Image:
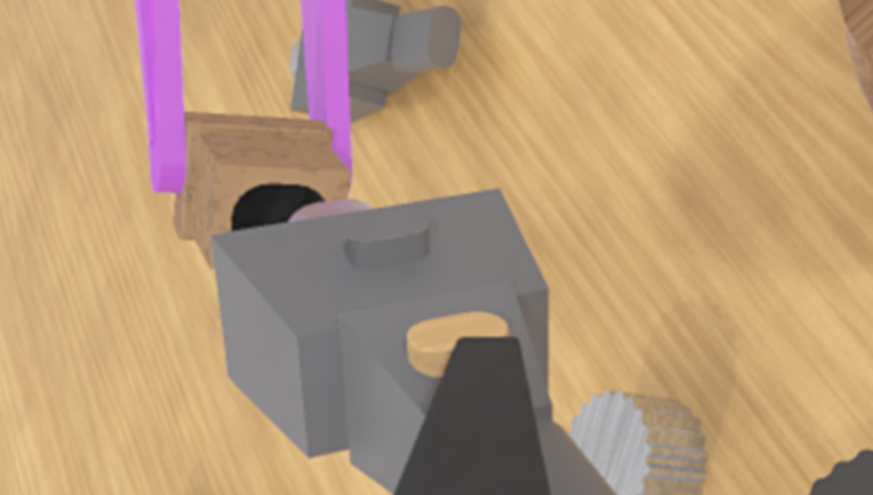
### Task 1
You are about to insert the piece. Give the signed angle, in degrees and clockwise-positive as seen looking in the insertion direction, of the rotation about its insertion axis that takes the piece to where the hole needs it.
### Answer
+11°
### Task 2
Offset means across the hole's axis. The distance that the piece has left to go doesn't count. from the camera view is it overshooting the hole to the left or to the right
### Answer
to the right
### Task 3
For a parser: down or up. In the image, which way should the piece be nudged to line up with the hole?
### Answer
down
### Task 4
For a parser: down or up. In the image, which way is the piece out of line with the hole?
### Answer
up
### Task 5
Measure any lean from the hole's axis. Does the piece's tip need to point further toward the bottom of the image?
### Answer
Yes
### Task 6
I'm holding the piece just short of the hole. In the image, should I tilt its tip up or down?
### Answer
Down
